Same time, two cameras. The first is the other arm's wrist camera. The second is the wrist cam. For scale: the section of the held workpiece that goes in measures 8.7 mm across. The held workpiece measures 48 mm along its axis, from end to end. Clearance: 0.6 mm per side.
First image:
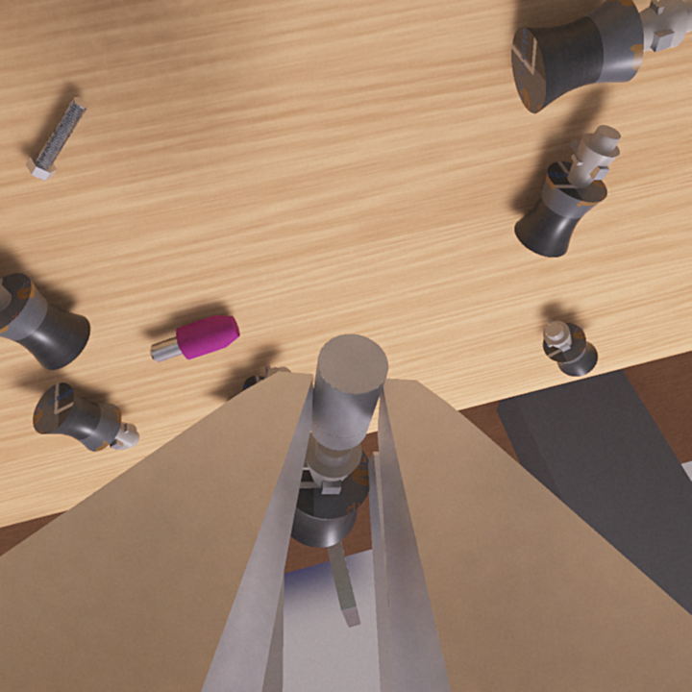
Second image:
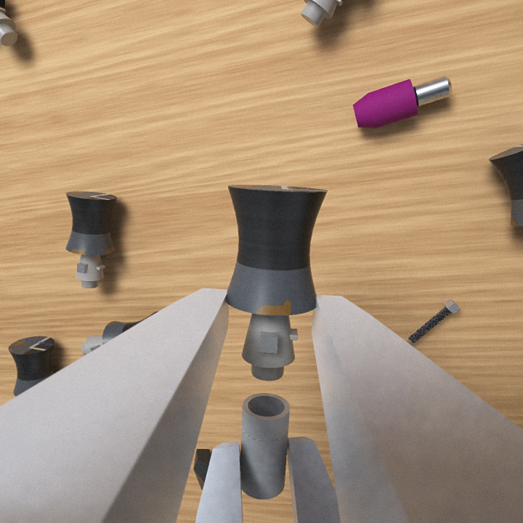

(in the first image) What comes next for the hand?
It's lined up and straight, so guide it straight in.
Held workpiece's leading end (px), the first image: (335, 440)
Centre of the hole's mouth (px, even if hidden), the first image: (338, 422)
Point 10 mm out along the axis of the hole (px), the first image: (334, 441)
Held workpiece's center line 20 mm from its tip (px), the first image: (327, 472)
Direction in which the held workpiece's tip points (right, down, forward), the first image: [0.12, -0.56, -0.82]
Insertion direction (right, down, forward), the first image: [0.12, -0.56, -0.82]
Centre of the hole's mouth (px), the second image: (266, 405)
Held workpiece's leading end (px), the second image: (267, 373)
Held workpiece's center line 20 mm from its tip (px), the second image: (271, 300)
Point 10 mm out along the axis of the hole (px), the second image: (268, 371)
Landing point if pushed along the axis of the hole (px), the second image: (265, 405)
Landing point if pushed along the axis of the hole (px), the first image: (339, 422)
